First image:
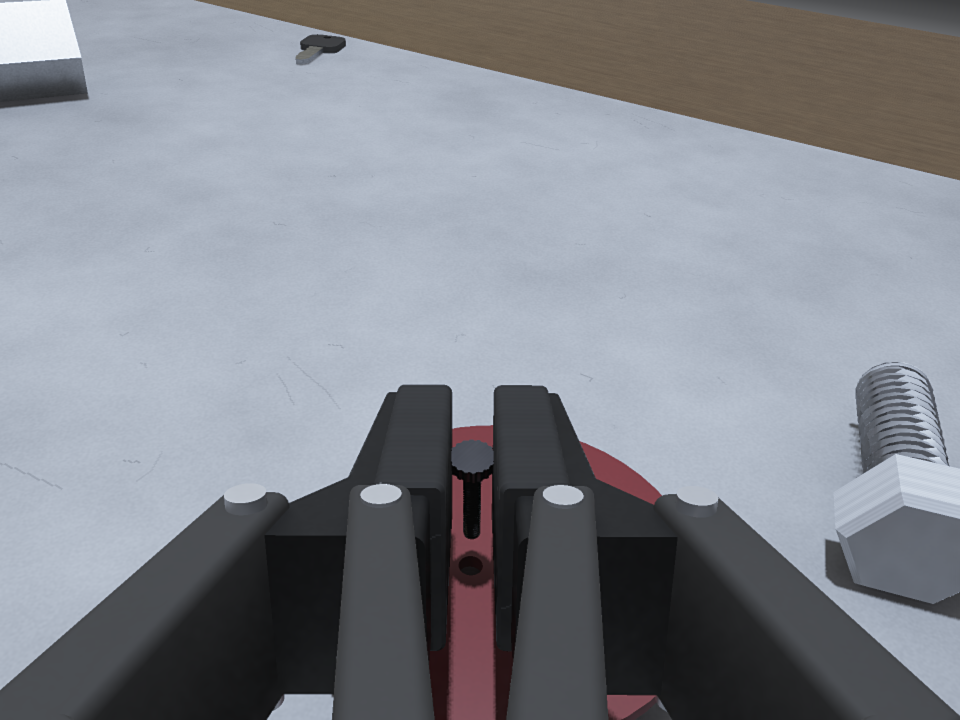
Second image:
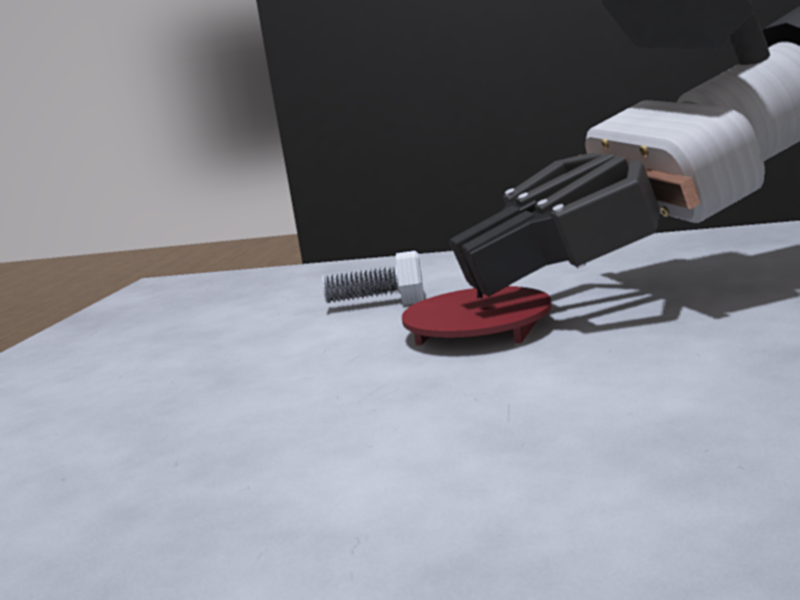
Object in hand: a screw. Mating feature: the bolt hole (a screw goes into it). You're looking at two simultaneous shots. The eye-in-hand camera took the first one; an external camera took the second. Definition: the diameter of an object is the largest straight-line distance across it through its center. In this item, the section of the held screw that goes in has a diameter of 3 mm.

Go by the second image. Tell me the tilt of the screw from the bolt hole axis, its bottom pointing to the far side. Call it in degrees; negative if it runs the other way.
1
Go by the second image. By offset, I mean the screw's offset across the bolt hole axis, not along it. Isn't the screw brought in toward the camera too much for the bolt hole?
Yes
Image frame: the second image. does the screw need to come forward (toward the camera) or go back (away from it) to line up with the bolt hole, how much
back, 1 mm
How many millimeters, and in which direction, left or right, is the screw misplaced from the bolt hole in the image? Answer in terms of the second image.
2 mm, left
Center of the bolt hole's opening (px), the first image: [470, 565]
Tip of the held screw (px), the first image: [471, 532]
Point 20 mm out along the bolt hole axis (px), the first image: [476, 482]
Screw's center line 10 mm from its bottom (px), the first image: [472, 494]
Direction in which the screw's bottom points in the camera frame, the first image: [-0.02, 0.76, 0.65]
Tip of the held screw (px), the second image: [479, 297]
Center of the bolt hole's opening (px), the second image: [486, 308]
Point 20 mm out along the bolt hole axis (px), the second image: [481, 265]
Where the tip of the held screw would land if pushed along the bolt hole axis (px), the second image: [481, 309]
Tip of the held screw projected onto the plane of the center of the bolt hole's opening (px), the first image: [470, 554]
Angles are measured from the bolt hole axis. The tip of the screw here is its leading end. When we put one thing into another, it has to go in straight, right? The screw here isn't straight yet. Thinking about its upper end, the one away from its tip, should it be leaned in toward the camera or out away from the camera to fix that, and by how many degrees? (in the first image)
Out away from the camera, 4 degrees.
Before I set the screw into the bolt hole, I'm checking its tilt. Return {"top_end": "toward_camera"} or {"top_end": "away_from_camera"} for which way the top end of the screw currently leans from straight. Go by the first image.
{"top_end": "toward_camera"}
